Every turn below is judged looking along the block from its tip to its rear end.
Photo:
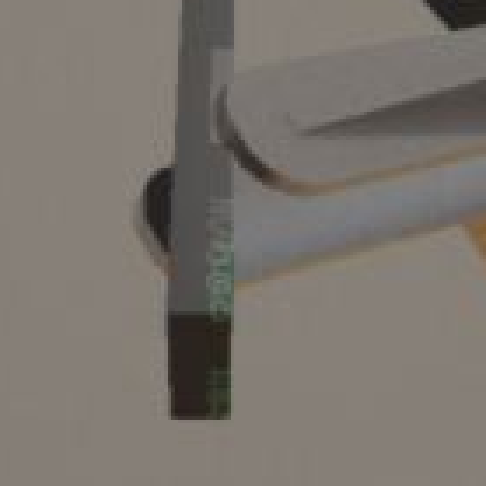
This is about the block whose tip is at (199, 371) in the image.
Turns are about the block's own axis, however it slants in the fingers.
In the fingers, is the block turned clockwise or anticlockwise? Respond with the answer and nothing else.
Anticlockwise
